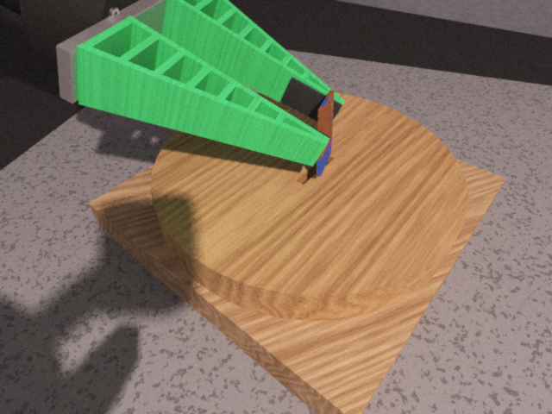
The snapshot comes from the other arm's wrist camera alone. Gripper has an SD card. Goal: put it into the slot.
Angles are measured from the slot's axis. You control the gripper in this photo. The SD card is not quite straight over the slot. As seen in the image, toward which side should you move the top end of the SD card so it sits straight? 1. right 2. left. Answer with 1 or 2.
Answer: 1
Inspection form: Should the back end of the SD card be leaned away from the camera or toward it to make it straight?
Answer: The back end should be leaned 8° toward the camera.
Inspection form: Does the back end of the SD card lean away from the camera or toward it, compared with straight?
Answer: The back end leans 8° away from the camera.
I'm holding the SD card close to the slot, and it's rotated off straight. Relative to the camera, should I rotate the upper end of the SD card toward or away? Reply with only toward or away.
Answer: toward
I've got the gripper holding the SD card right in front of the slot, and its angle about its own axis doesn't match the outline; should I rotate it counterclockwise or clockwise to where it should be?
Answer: Rotate it 22° clockwise.
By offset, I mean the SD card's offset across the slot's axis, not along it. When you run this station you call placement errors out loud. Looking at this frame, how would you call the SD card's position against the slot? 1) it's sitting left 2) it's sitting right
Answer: 2
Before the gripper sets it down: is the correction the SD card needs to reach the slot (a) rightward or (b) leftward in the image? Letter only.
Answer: b
